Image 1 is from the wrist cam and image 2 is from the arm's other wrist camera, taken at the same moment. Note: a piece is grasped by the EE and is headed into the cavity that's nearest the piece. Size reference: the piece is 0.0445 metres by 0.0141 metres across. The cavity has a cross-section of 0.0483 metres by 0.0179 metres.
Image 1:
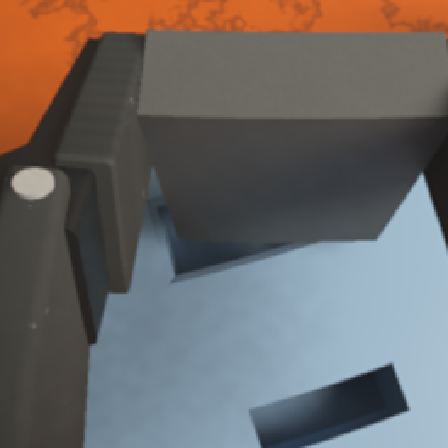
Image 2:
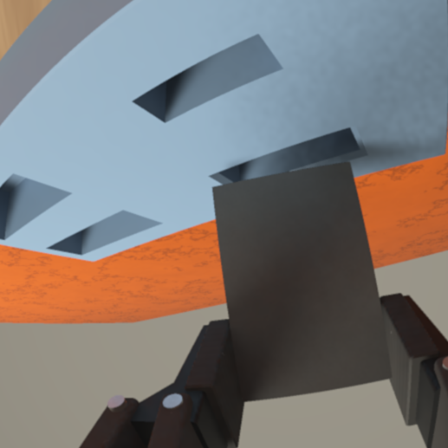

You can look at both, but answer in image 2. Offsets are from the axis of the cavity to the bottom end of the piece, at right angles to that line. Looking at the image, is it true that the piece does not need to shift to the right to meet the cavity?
No
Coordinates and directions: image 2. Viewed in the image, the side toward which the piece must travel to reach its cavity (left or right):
Right
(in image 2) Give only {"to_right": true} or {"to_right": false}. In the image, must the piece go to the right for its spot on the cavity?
{"to_right": true}
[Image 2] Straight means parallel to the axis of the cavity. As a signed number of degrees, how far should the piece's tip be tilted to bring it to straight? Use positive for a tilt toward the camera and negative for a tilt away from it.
-3°
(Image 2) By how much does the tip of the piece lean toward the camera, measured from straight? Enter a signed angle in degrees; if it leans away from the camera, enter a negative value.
3°
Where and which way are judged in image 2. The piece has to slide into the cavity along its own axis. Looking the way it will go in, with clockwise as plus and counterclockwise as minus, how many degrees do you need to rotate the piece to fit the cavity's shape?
-18°
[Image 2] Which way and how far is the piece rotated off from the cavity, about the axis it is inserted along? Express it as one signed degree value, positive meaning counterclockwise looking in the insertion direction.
-18°
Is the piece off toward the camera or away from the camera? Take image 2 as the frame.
toward the camera
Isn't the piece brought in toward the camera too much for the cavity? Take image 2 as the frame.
Yes
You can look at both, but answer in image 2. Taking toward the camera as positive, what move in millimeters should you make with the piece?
-1.7 mm
